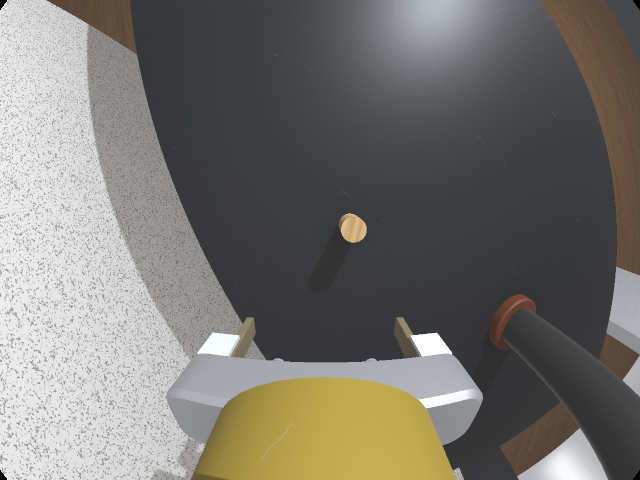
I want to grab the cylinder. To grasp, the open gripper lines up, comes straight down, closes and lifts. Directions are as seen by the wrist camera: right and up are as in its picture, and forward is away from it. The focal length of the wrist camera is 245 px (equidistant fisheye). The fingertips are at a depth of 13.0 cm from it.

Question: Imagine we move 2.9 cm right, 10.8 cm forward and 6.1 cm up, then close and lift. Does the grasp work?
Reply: Yes.

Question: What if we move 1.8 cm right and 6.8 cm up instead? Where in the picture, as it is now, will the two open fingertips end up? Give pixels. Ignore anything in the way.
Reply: [285, 203] and [426, 205]

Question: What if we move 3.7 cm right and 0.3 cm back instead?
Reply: [320, 329] and [452, 321]
